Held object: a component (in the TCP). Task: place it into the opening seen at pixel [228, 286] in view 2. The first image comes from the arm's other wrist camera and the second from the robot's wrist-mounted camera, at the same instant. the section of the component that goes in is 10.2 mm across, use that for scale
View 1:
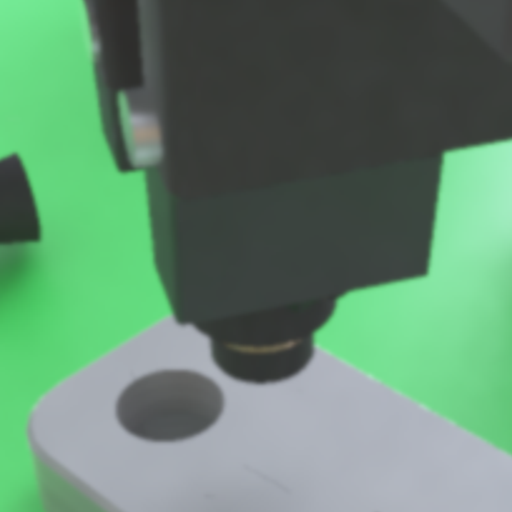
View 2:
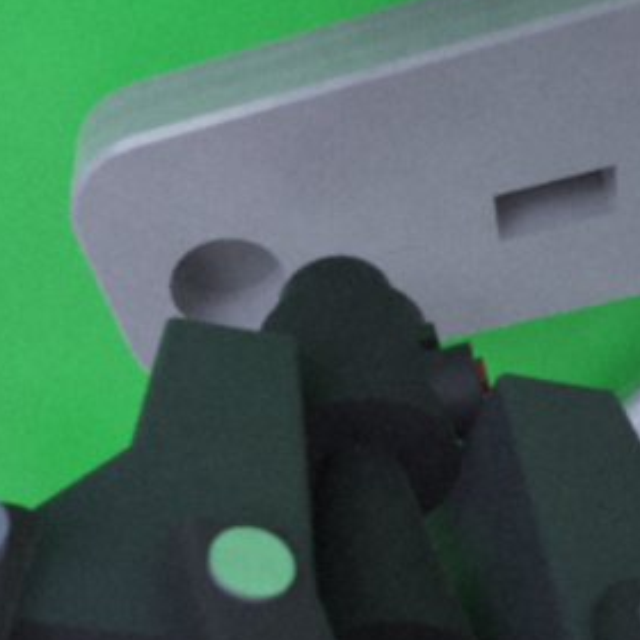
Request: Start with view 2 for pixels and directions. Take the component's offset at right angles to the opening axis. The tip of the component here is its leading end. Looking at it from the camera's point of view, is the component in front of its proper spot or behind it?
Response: front

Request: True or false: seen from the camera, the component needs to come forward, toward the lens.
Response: False

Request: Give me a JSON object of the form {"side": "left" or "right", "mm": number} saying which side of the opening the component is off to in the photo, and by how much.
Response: {"side": "right", "mm": 10}
